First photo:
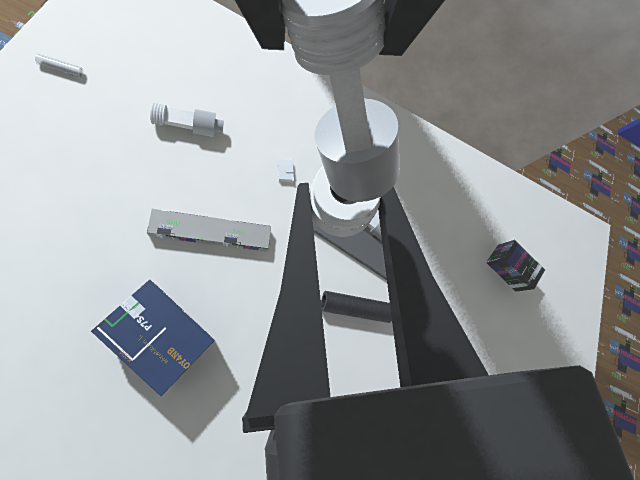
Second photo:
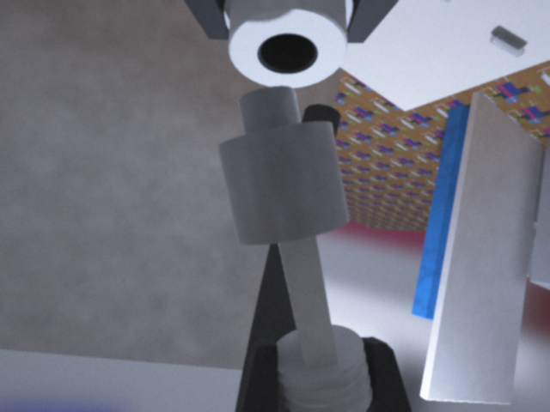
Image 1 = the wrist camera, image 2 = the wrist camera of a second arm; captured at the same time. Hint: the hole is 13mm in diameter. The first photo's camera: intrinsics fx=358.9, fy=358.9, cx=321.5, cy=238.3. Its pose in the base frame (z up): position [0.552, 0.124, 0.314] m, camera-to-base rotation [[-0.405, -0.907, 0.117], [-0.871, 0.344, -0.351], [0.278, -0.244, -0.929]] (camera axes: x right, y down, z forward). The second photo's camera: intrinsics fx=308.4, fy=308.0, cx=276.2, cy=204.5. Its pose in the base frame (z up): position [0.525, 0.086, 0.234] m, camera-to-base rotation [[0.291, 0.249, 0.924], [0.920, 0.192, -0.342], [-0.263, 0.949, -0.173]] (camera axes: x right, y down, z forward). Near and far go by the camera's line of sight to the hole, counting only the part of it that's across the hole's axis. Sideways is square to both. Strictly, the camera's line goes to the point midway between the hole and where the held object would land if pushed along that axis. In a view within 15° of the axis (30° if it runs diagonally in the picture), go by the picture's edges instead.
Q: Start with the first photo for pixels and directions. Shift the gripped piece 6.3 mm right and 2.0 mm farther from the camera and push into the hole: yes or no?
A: No. That move goes the wrong way. Swing the gripped piece's rear end 18° right and 9° closer to the camera, pivoting on its tip. Shift the gripped piece 6.3 mm left and 2.0 mm farther from the camera. Then slide it straight in.
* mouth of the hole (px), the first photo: x=347, y=187
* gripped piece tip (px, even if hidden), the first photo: x=365, y=185
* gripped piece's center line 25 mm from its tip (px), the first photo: x=357, y=139
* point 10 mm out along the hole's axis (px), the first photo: x=350, y=178
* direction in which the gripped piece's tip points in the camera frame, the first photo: [0.21, 0.44, 0.87]
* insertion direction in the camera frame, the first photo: [-0.03, 0.20, 0.98]
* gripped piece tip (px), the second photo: x=266, y=95
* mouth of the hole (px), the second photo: x=287, y=55
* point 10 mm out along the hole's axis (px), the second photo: x=287, y=94
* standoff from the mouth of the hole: 13.2 mm
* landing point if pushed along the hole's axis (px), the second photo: x=267, y=41
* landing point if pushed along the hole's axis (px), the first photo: x=360, y=197

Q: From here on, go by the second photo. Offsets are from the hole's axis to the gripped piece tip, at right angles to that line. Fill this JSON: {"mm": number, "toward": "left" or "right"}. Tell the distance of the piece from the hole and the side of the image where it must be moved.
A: {"mm": 4.7, "toward": "right"}

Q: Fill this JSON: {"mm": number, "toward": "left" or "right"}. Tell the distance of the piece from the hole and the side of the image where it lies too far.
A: {"mm": 4.7, "toward": "left"}

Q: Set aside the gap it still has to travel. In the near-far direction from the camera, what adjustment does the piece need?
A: Move it farther from the camera.

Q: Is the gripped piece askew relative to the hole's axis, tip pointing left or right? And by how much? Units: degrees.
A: 12° left
